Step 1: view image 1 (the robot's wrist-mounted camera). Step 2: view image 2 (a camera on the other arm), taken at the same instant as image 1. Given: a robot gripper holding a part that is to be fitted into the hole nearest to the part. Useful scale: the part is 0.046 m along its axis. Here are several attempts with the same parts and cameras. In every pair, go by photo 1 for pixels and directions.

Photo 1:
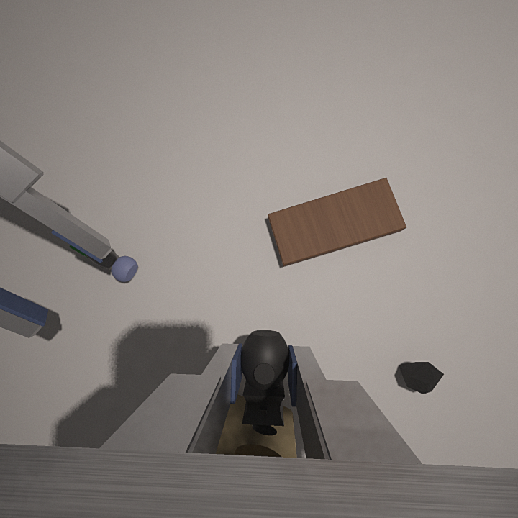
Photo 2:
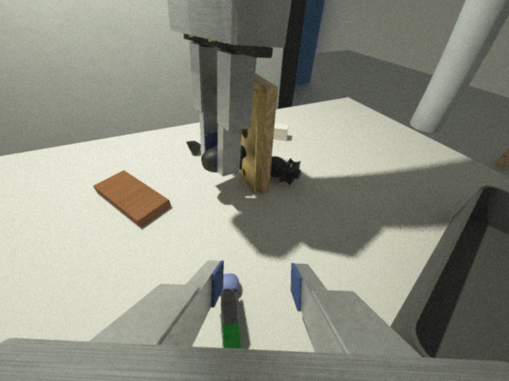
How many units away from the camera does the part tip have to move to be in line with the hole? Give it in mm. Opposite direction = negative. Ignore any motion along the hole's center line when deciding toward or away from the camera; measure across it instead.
-1.5
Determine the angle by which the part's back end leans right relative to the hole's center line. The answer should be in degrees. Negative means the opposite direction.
-10
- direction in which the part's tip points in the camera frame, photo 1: [-0.03, 1.00, -0.04]

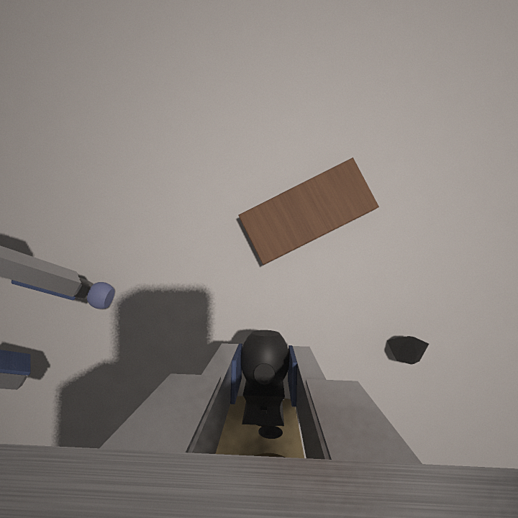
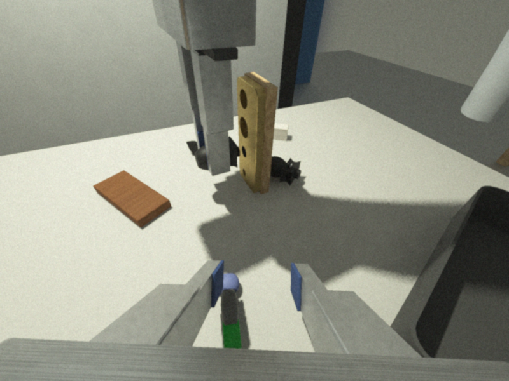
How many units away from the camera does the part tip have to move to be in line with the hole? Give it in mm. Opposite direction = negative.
+5.5
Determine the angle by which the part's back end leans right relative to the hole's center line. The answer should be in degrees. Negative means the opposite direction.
-1
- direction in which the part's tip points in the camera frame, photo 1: [-0.03, 1.00, -0.04]

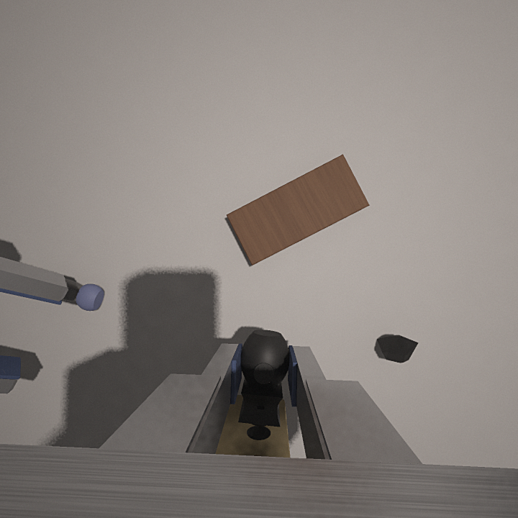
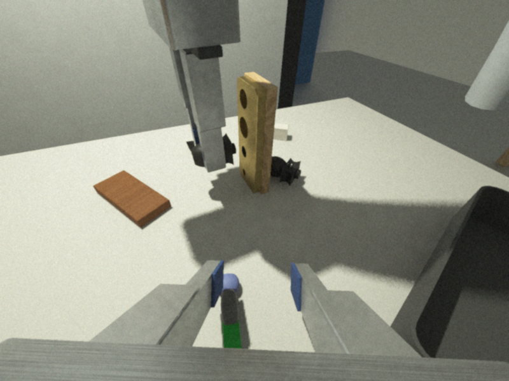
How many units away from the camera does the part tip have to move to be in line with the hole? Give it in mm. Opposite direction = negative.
+7.2
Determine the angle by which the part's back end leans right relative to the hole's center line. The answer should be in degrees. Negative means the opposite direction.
+4
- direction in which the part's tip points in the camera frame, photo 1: [-0.09, 0.99, -0.04]

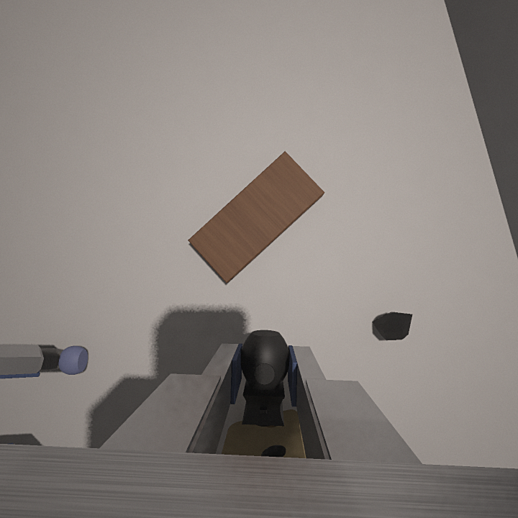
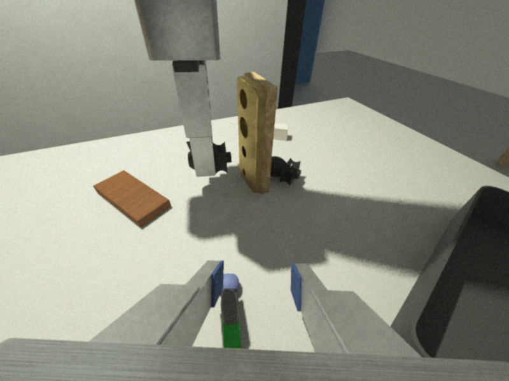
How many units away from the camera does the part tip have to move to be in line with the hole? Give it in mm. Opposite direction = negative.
-2.4
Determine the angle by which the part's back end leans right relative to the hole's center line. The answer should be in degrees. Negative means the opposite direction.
+15
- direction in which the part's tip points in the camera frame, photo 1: [-0.03, 1.00, -0.04]
